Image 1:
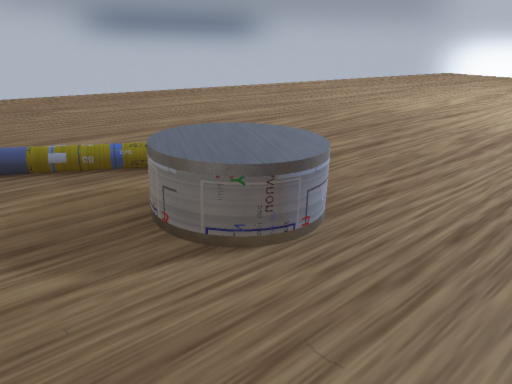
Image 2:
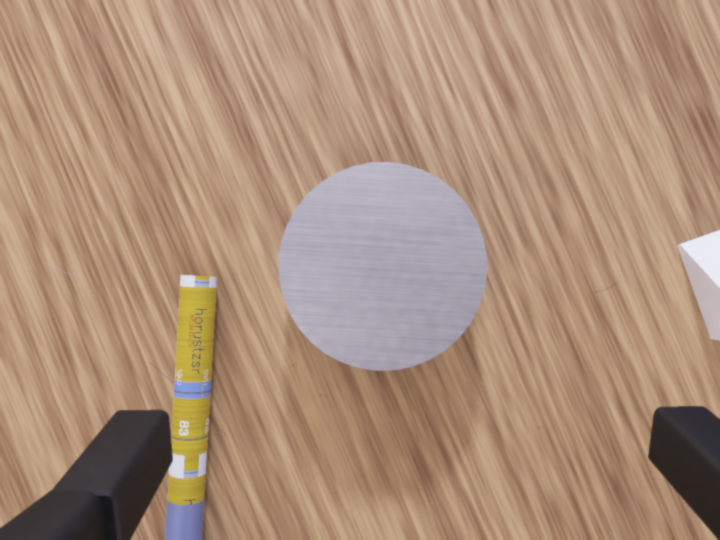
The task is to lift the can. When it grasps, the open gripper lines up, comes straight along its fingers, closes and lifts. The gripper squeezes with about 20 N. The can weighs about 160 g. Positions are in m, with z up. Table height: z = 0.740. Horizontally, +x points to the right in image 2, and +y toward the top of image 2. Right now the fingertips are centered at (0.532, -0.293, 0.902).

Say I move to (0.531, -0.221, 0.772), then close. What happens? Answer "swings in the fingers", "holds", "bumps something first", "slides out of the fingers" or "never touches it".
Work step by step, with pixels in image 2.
Open fingertips: (270, 176) and (490, 175)
Their height above the table: 0.032 m
Way in: clear.
The fingers overlap it by 0.004 m from their tips.
They meet a corner or a slope.
That's too steep for friction to hold.
Answer: slides out of the fingers

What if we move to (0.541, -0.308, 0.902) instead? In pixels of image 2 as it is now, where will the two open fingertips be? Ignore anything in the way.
(221, 515) and (699, 512)

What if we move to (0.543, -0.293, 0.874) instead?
(256, 404) and (637, 401)

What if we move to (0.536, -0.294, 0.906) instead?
(188, 447) and (680, 444)

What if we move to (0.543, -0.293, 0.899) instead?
(235, 432) and (698, 429)
